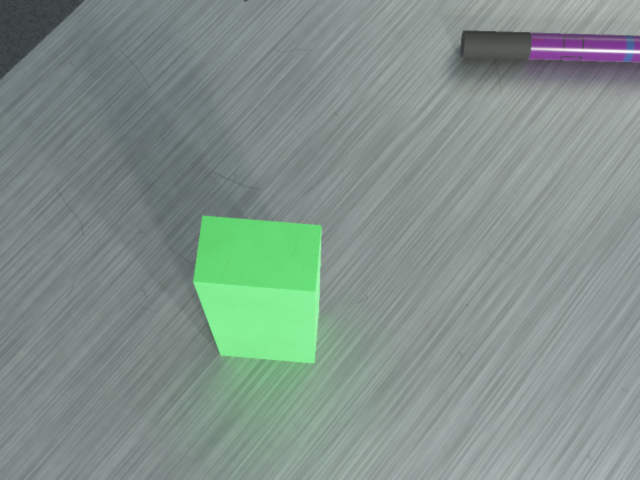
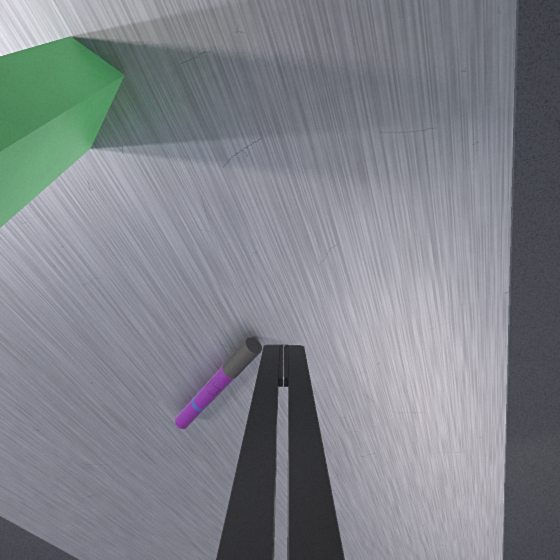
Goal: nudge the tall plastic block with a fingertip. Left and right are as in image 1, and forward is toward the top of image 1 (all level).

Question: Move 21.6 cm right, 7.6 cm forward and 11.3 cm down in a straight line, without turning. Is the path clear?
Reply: Yes
